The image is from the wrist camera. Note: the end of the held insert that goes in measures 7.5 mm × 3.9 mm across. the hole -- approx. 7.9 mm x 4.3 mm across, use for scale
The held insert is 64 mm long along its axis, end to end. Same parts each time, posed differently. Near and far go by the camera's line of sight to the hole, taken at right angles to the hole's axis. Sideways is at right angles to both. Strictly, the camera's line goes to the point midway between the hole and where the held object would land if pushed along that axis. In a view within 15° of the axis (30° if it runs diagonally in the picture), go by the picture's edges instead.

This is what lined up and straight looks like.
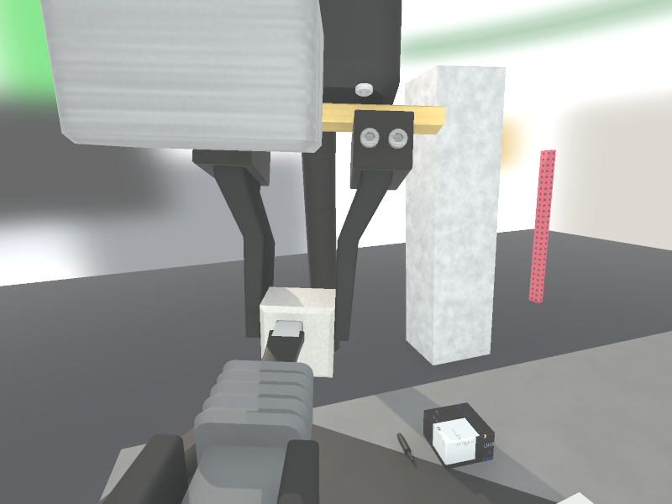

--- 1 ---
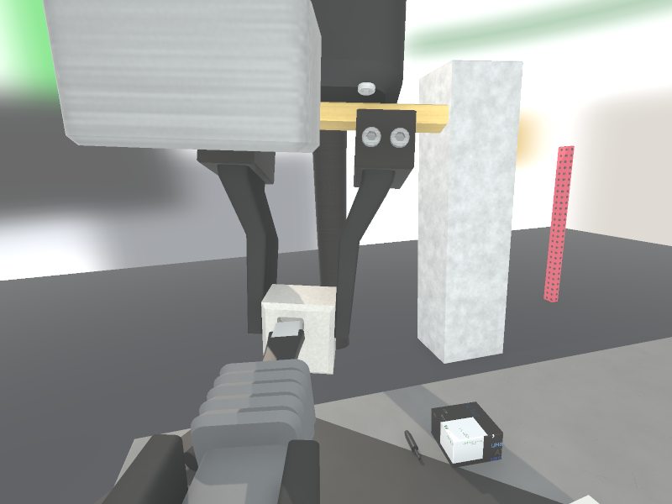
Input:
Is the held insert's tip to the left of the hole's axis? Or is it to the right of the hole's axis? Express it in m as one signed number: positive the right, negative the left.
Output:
0.0001
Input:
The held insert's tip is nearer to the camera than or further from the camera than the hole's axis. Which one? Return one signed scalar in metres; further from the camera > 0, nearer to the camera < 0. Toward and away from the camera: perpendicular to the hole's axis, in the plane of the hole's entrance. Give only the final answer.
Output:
0.0001
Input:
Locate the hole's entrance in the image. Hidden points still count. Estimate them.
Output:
(290, 324)
